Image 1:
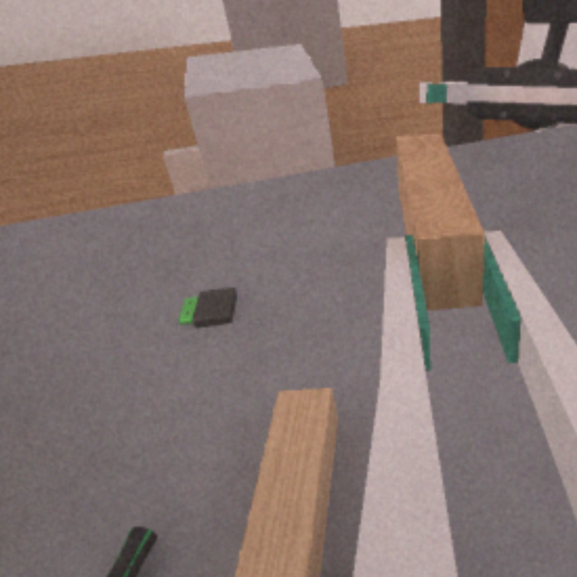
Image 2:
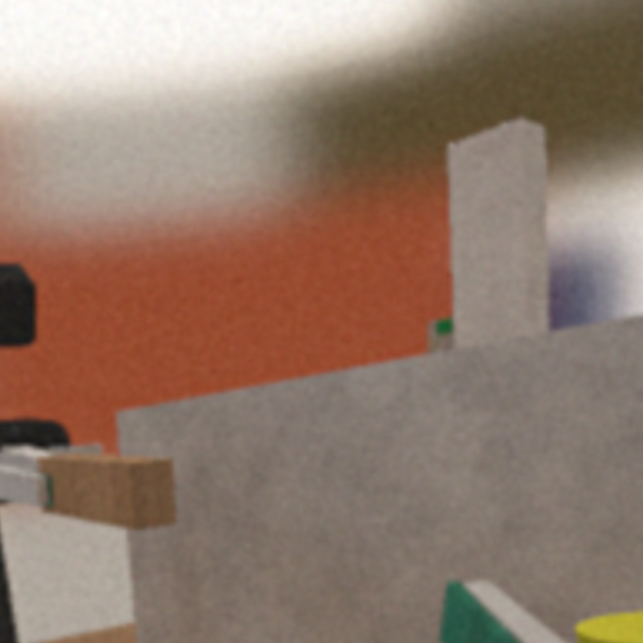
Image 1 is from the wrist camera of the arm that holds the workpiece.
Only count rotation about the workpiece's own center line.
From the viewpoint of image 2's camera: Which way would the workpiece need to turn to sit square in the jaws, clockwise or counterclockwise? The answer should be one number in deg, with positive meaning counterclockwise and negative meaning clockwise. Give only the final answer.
0.0
